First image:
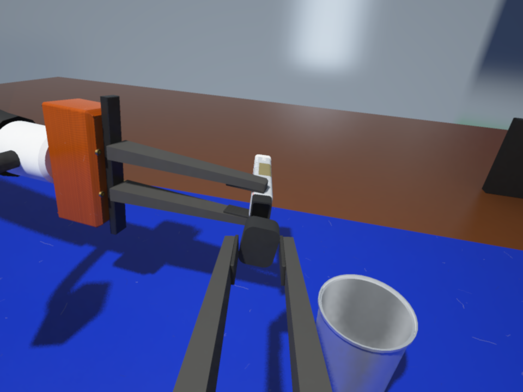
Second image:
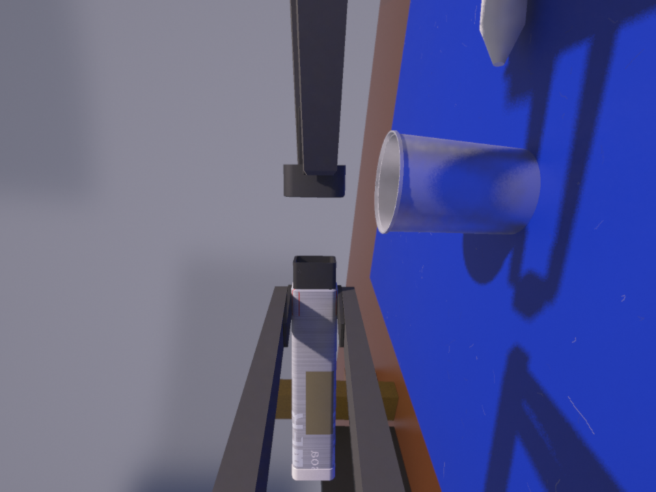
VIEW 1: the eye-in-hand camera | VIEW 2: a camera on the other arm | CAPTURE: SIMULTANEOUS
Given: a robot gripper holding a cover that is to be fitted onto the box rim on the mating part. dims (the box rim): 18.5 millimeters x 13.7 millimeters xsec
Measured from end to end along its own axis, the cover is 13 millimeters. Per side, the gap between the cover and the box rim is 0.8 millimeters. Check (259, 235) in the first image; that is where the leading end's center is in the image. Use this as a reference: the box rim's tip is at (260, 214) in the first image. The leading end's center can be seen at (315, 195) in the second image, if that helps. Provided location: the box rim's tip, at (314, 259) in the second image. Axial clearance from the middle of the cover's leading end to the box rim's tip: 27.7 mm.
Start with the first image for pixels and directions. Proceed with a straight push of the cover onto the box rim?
Not yet. Roll the cover 6.2° counterclockwise, as seen from its tail end. Then push it straight on.

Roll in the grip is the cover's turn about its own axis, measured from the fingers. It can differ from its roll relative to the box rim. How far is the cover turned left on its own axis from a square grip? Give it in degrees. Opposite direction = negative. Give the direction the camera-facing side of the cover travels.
-12.9
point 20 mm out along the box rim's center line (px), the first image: (259, 229)
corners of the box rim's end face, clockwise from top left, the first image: (252, 200), (272, 203), (268, 227), (248, 225)
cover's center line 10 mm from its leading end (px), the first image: (258, 245)
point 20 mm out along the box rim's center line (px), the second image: (315, 213)
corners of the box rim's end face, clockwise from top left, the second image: (294, 255), (335, 255), (336, 263), (292, 263)
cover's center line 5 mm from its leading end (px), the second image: (315, 183)
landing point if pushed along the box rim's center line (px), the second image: (314, 259)
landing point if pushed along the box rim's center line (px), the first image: (260, 214)
